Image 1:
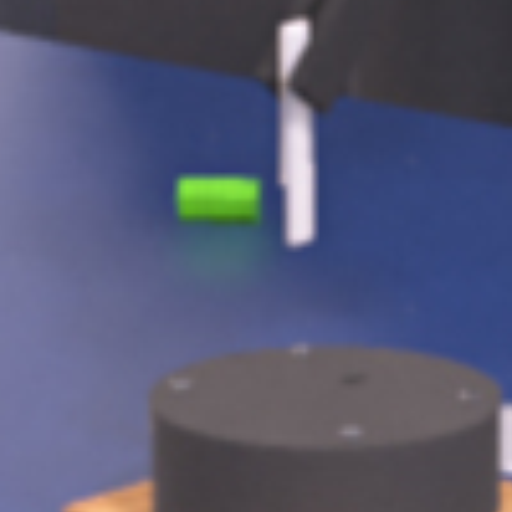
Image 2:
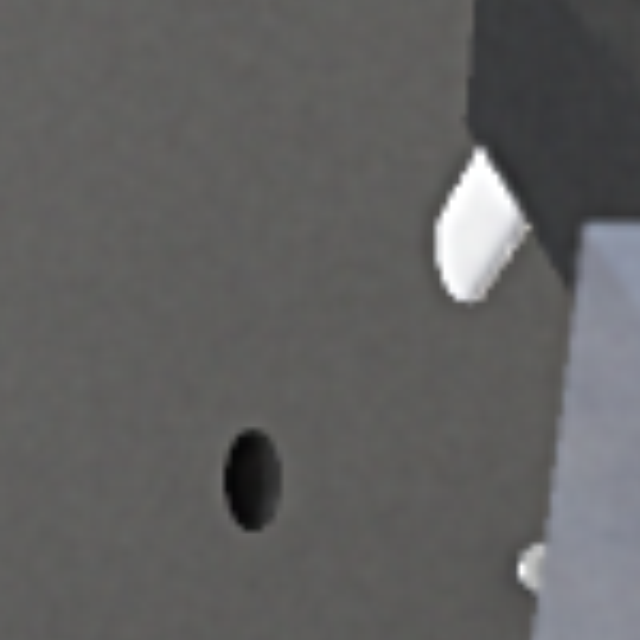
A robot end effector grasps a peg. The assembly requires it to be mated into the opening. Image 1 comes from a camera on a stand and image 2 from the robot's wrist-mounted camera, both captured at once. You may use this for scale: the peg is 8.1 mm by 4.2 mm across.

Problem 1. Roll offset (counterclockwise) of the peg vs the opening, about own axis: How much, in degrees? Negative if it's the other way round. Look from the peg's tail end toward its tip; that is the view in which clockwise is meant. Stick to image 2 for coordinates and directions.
1
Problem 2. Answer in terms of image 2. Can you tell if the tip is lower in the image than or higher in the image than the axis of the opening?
higher
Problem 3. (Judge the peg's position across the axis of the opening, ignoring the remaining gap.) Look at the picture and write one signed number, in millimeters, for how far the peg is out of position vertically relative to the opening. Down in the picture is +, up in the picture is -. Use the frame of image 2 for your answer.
-11 mm
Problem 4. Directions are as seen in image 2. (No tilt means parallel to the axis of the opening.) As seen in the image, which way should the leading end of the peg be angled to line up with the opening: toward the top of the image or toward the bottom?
top
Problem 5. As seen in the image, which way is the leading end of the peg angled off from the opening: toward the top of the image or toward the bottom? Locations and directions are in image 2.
bottom
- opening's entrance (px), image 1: x=354, y=379
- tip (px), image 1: x=299, y=238
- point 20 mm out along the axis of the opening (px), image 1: x=354, y=302
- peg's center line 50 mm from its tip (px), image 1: x=294, y=42
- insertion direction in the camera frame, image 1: [0.02, 0.96, 0.29]
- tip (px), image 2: x=464, y=251
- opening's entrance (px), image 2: x=253, y=480
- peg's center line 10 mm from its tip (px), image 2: x=494, y=202
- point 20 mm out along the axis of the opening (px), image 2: x=307, y=440
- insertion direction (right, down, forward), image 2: [-0.08, 0.35, 0.93]
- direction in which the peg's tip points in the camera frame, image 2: [-0.01, 0.45, 0.89]
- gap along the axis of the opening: 37 mm
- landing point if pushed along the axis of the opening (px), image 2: x=341, y=356
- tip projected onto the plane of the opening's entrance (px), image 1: x=300, y=383
